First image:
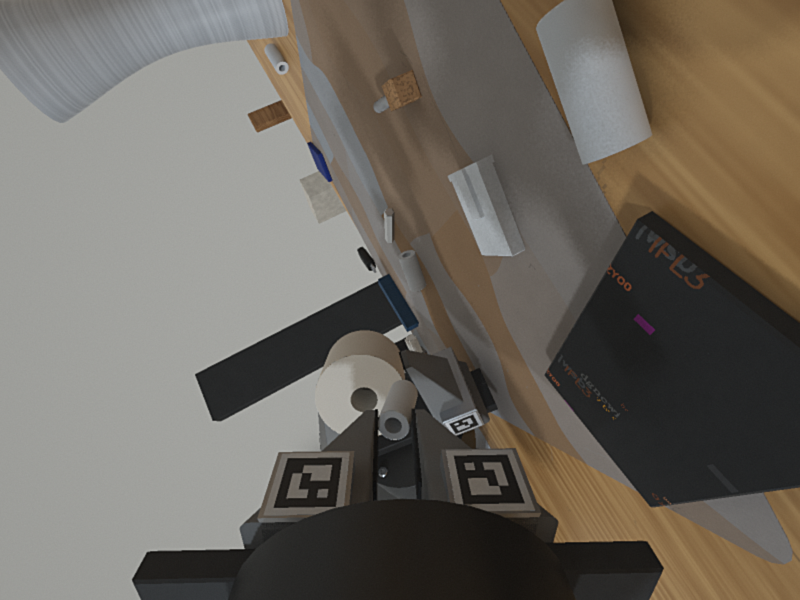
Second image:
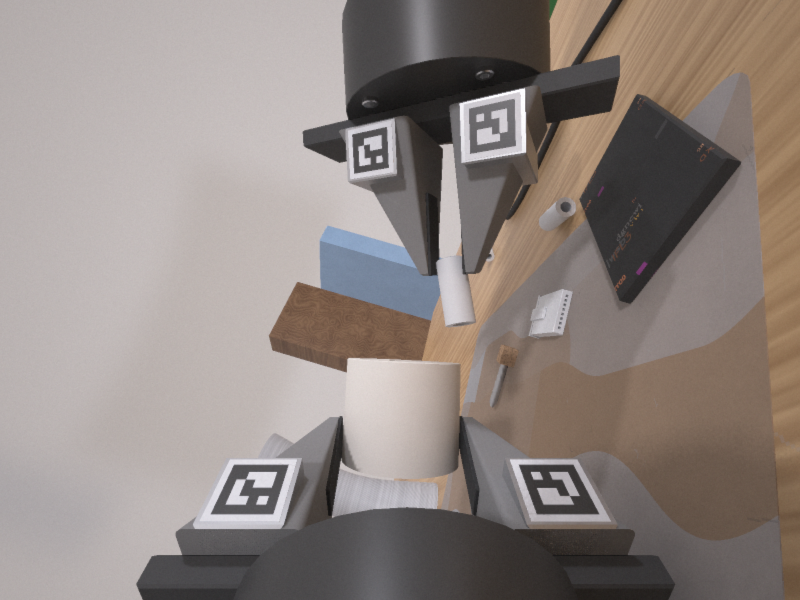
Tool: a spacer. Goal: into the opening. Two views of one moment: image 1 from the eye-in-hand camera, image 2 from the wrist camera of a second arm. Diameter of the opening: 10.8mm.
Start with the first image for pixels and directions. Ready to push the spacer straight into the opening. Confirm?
Not yet. Tilt the spacer's back end 11° right, pivoting on its tip. Shift the spacer 14.8 mm left and 9.5 mm away from the camera. Then push it straight in.
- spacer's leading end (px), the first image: (403, 392)
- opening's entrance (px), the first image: (364, 399)
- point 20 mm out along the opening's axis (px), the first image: (360, 427)
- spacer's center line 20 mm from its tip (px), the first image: (394, 421)
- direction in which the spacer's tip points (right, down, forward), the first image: [0.17, -0.22, 0.96]
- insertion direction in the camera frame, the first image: [-0.02, -0.22, 0.98]
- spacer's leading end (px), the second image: (460, 324)
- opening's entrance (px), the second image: (406, 361)
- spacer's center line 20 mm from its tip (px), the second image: (451, 266)
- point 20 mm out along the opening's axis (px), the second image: (408, 299)
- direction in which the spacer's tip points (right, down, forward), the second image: [0.12, 0.97, -0.21]
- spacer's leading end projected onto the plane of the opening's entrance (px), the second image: (459, 363)
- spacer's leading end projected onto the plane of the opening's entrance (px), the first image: (402, 378)
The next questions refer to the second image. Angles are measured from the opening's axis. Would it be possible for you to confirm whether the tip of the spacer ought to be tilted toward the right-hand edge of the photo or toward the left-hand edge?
It ought to be tilted toward the left-hand edge.
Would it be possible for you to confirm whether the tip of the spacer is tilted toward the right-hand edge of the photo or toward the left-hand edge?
It is tilted toward the right-hand edge.
